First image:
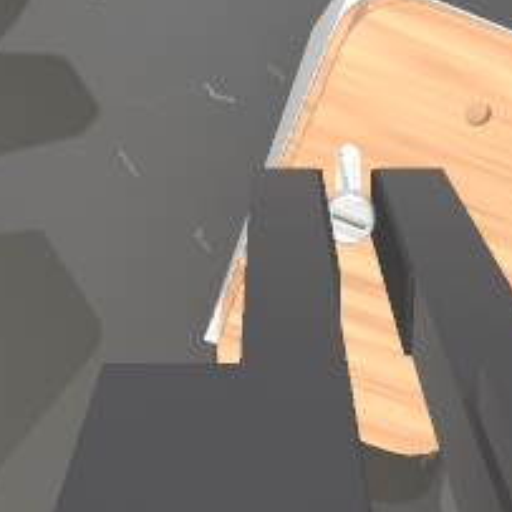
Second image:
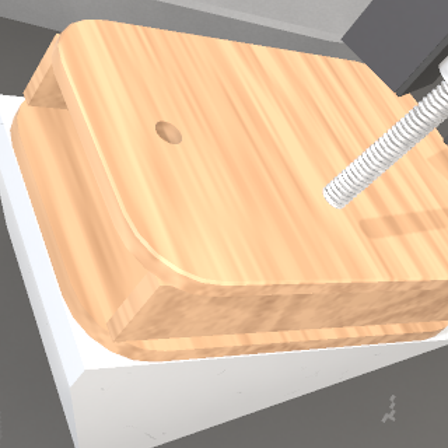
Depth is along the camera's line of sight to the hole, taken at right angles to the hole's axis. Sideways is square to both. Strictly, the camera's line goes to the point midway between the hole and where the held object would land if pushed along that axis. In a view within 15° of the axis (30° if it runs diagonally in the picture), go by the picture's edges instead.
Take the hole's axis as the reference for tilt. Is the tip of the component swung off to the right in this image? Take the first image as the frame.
Yes.

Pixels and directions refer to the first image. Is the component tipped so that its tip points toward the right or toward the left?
Its tip points toward the right.

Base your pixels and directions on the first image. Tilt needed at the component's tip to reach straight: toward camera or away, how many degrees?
Away, 1.5°

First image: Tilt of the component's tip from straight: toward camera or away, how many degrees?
Toward, 1.5°

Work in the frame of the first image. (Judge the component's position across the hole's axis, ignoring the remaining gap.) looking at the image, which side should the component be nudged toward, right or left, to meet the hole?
right
